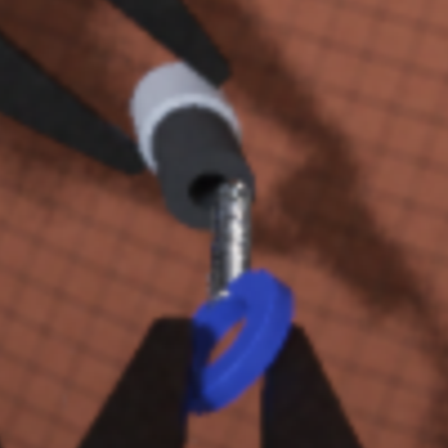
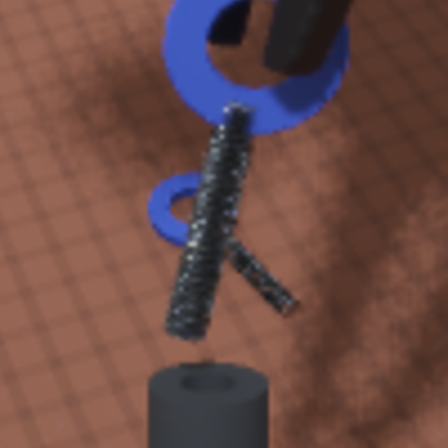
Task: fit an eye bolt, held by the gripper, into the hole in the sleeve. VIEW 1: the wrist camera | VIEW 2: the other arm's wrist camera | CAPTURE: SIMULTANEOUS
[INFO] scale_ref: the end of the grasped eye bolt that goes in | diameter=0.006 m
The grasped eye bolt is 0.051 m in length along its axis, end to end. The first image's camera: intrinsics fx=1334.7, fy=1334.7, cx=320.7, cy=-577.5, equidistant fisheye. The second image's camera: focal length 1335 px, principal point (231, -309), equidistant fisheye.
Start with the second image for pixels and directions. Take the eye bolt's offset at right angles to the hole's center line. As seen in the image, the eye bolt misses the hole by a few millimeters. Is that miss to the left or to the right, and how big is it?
To the left, 3.1 mm
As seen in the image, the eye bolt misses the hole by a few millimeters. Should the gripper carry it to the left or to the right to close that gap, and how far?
To the right, 3.1 mm
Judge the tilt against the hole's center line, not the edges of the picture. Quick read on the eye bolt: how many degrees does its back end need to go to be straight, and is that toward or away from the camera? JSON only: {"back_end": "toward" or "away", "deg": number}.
{"back_end": "away", "deg": 2}
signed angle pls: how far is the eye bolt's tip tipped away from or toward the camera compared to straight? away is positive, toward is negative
+2°
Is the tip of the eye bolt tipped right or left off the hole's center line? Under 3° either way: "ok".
left
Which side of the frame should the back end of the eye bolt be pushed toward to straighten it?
Left
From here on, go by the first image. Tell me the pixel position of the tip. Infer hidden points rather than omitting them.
(233, 196)
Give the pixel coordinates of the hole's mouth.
(209, 190)
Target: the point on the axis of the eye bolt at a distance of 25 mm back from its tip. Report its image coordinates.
(229, 281)
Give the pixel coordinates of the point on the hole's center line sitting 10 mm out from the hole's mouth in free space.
(218, 213)
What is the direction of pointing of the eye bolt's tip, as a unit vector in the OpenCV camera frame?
[-0.04, 0.03, 1.00]
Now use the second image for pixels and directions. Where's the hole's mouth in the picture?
(208, 382)
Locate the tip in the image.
(183, 332)
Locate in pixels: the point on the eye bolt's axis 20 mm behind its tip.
(219, 192)
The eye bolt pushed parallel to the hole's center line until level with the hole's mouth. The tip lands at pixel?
(183, 379)
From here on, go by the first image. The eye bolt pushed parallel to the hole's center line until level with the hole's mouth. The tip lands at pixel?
(227, 181)
